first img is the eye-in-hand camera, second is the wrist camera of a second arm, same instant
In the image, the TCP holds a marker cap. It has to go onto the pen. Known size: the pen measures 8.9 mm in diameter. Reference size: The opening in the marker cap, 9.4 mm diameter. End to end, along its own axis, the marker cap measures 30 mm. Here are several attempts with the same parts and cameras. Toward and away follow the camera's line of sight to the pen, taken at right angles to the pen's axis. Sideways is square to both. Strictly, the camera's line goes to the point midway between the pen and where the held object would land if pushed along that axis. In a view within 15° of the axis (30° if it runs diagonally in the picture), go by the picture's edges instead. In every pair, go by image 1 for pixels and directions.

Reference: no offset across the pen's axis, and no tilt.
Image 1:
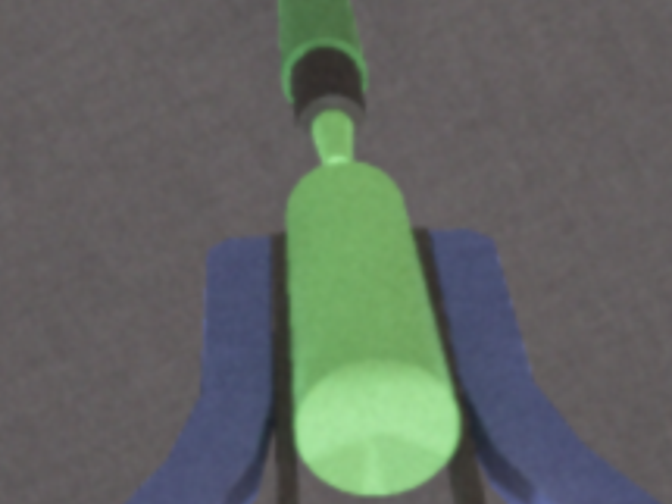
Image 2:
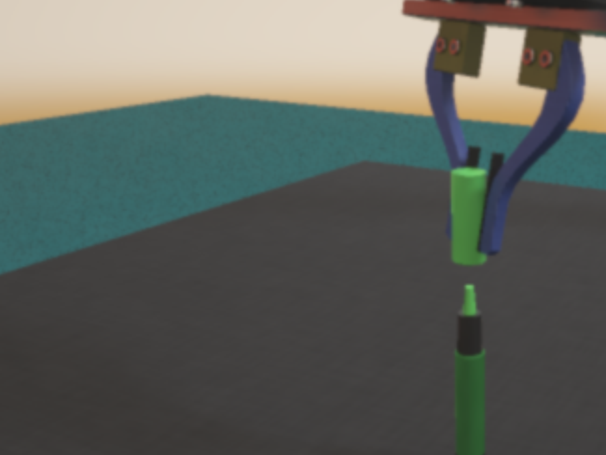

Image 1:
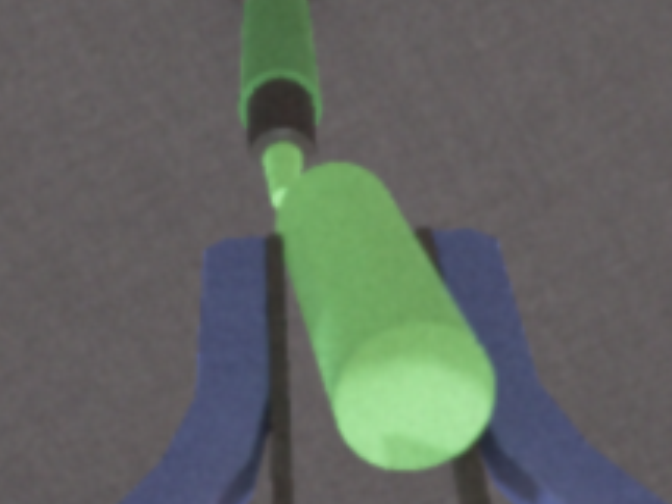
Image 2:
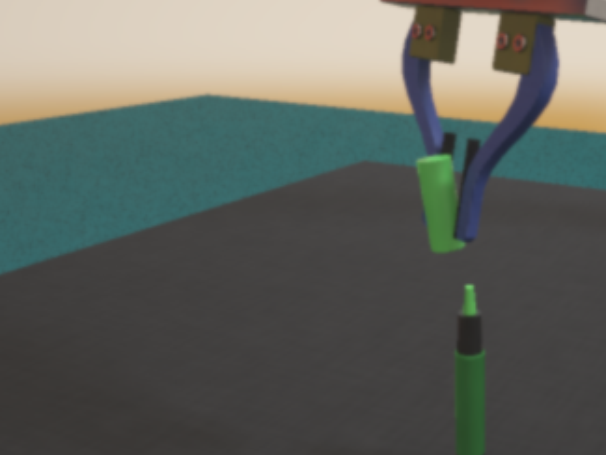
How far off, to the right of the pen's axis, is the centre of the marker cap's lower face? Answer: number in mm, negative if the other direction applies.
4.8
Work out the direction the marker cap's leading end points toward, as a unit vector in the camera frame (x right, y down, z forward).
[-0.14, -0.22, 0.97]
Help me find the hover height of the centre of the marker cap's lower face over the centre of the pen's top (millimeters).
13.6 mm

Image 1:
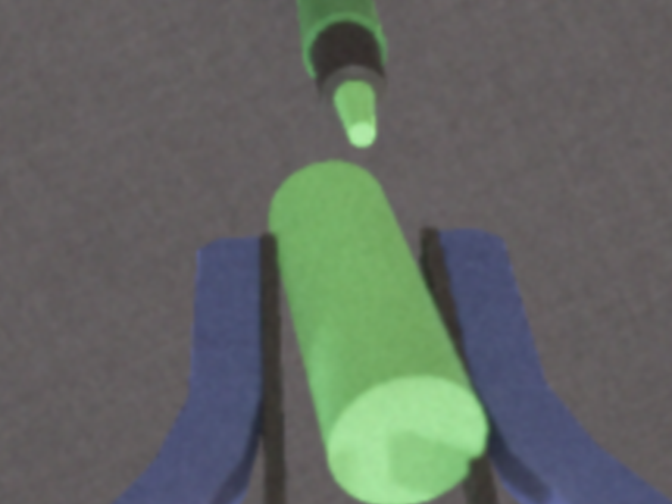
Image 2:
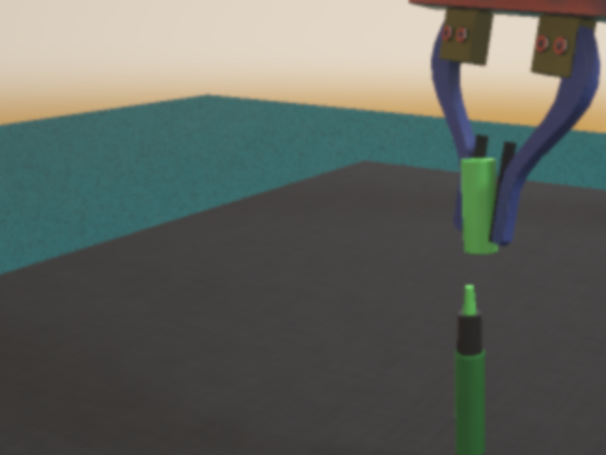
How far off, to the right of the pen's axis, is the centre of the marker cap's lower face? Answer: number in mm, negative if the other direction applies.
-4.7
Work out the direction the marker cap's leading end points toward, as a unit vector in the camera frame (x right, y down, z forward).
[-0.14, -0.35, 0.93]
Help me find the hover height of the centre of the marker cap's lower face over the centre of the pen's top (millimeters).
13.4 mm

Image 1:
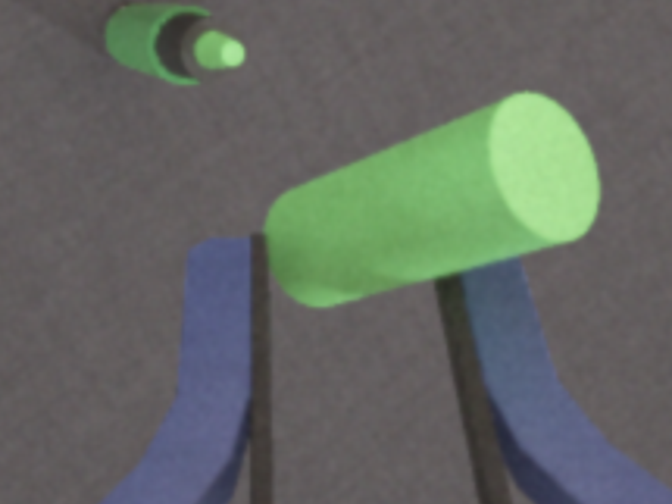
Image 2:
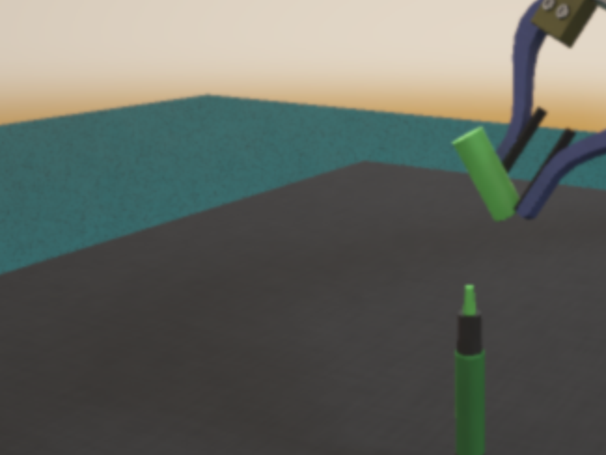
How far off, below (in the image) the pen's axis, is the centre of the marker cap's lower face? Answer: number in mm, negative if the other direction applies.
14.9
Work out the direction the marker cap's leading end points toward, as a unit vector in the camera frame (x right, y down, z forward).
[-0.55, 0.37, 0.75]
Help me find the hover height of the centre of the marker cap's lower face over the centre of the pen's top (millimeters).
22.8 mm

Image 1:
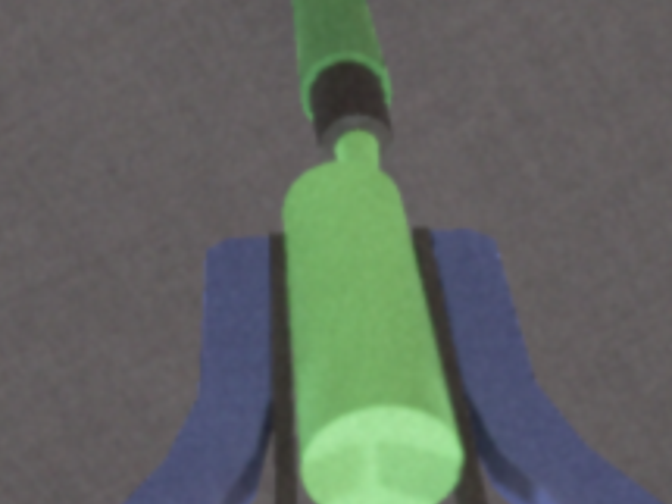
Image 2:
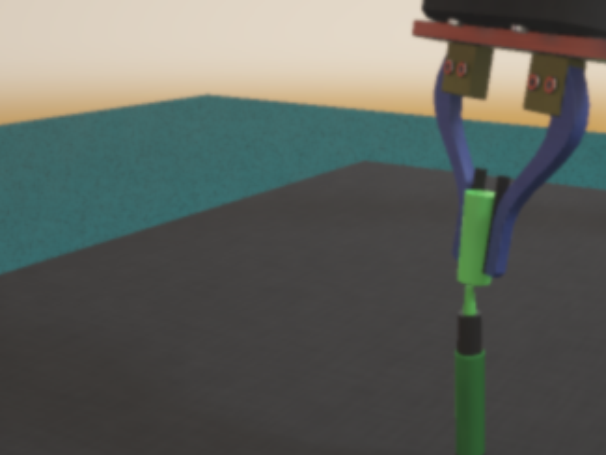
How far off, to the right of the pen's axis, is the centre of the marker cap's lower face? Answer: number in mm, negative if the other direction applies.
-2.5
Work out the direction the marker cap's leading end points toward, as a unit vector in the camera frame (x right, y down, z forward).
[-0.04, -0.42, 0.90]
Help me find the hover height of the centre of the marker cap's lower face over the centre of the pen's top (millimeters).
2.6 mm

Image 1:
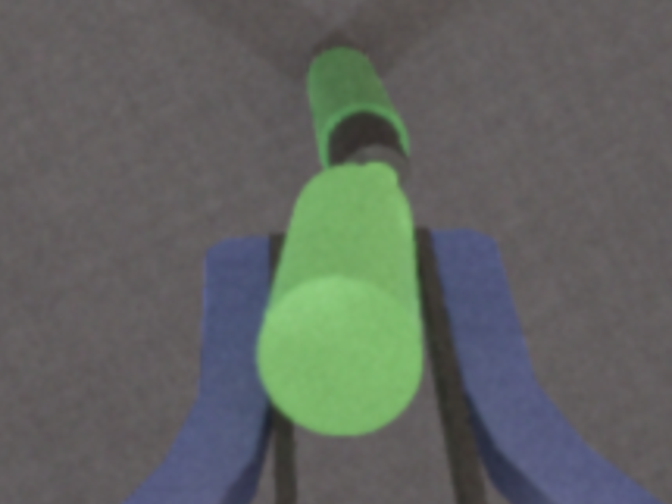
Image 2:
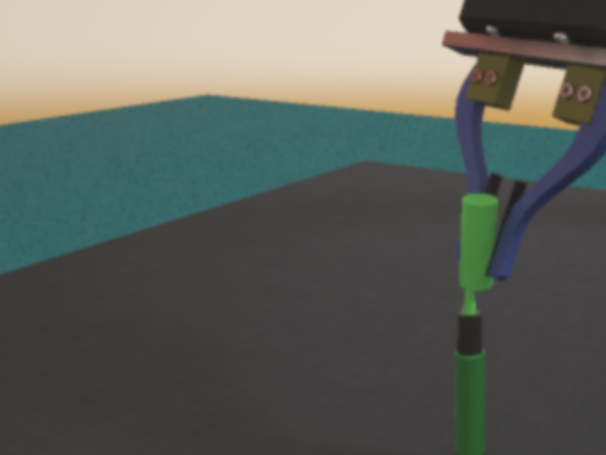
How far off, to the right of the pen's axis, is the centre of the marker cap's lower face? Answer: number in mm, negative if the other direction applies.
-3.4
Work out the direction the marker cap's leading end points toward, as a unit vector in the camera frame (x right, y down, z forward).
[0.10, -0.10, 0.99]
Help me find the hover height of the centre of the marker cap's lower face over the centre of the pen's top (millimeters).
2.0 mm
